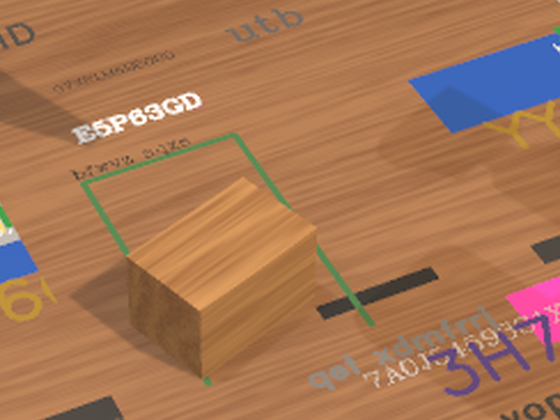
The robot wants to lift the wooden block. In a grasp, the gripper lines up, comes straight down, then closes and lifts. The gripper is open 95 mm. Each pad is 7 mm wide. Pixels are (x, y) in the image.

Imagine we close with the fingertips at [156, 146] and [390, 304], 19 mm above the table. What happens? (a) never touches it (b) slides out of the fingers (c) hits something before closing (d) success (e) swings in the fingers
d
